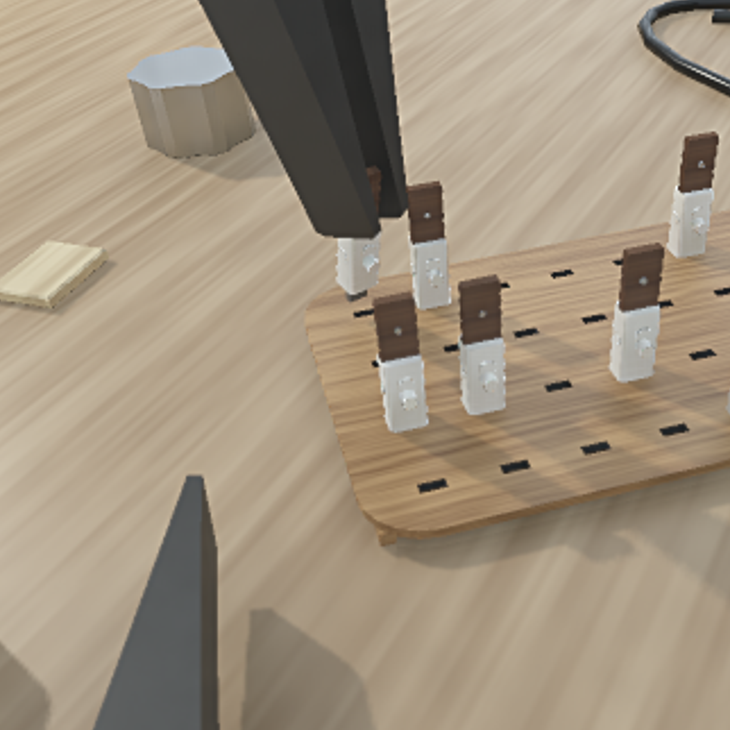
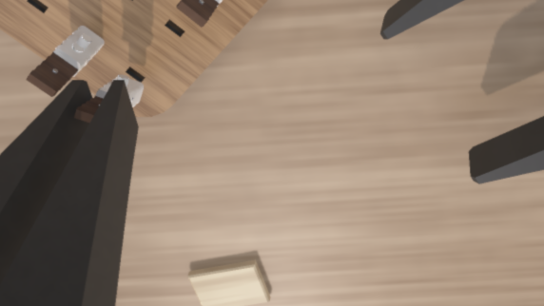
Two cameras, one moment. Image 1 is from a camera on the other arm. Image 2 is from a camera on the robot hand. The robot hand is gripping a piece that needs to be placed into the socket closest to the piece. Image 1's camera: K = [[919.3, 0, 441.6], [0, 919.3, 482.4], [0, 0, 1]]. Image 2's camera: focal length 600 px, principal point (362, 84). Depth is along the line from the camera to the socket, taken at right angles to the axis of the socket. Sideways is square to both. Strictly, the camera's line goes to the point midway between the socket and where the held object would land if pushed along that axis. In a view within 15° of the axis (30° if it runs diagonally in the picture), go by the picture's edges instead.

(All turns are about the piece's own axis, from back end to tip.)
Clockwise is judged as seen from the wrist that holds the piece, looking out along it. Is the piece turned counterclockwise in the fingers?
No
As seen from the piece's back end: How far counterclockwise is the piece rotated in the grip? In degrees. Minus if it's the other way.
-21
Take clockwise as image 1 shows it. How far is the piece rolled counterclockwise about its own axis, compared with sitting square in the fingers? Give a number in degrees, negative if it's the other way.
-21
